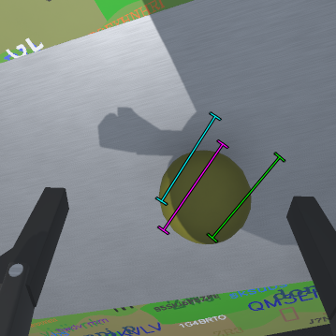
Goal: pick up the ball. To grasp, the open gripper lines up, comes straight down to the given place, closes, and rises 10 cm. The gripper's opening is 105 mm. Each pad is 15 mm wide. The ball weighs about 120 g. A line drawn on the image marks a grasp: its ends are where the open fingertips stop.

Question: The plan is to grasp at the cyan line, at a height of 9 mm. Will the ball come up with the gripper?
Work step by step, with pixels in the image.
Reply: Open fingertips: [161, 201] and [215, 116]
Way in: clear.
The fingers overlap it by 63 mm from their tips.
Width at the pads: 69 mm
Once gripped, the pads press on it about 20° from head-on.
Weight: about 120 g
Center of mass: [204, 195], 17 mm horizontally from the middle of where it's gripped
The pads can hold that.
Answer: Yes.
